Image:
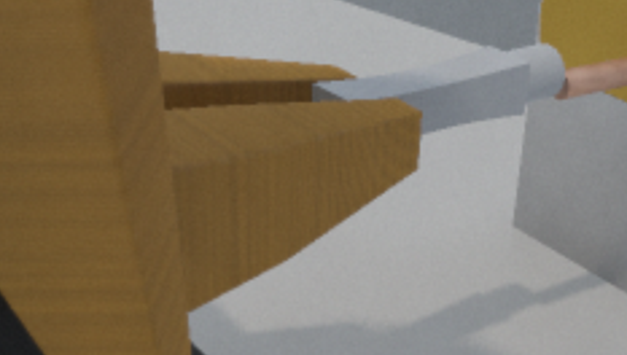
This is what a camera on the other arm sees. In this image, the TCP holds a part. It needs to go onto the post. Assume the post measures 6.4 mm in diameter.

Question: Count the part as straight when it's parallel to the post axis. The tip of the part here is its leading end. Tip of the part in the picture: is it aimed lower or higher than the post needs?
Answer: higher
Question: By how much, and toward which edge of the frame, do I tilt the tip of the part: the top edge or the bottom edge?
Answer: 2° toward the bottom edge
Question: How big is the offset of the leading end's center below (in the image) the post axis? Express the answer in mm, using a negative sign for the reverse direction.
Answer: -3.7
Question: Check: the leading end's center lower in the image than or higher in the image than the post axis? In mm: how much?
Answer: 3.7 mm higher
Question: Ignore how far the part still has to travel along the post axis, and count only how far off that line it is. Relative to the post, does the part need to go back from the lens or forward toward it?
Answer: Forward toward the lens, 2.6 mm.
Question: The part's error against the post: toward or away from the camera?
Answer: Away
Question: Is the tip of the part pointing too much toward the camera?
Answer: No
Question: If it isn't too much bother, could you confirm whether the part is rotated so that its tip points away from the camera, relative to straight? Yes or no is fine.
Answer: Yes
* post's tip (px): (558, 85)
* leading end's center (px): (545, 70)
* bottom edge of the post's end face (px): (561, 100)
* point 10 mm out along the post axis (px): (524, 92)
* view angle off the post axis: 47°
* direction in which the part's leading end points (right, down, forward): [0.72, -0.30, 0.62]
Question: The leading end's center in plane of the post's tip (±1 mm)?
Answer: yes
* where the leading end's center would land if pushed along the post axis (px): (547, 70)
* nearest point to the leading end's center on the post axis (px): (556, 85)
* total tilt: 4°
